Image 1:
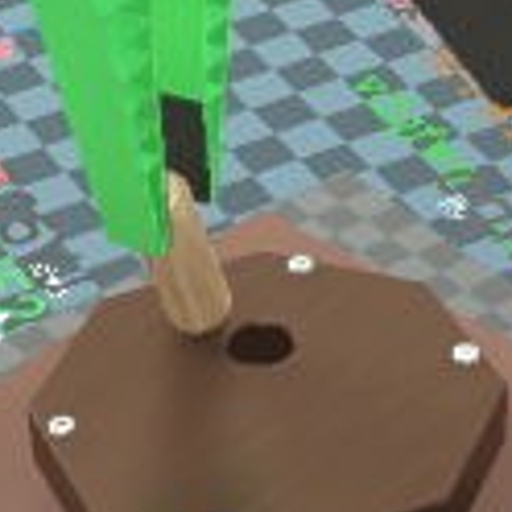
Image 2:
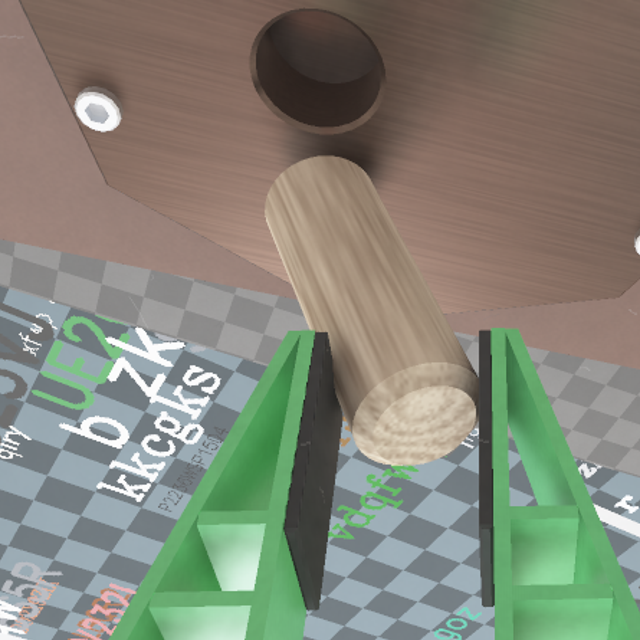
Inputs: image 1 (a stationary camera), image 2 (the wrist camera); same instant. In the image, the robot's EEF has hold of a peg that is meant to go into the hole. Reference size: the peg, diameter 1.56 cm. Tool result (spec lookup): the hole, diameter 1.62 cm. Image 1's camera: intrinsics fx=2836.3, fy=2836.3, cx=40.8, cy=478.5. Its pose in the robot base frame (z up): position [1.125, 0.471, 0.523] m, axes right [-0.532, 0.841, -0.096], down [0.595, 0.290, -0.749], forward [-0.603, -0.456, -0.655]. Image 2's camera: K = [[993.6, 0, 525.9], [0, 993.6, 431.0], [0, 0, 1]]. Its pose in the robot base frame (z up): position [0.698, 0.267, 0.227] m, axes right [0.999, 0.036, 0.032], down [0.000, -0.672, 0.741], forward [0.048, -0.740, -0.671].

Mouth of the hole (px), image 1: [260, 342]
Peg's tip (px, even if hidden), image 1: [200, 308]
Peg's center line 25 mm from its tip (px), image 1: [176, 249]
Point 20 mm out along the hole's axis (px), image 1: [256, 275]
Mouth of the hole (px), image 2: [318, 74]
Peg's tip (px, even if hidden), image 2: [318, 199]
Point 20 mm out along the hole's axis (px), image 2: [299, 159]
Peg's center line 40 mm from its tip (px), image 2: [405, 385]
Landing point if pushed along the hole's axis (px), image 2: [320, 185]
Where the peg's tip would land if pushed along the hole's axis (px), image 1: [201, 319]
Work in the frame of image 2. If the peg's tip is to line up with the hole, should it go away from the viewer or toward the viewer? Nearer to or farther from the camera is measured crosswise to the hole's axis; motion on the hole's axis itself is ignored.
Toward
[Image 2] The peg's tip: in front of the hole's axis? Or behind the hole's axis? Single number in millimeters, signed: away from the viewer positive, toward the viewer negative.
16.7
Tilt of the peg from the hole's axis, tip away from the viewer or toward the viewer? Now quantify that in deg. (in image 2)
Away, 7 degrees
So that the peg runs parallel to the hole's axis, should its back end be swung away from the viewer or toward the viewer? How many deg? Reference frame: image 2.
Away, 7 degrees
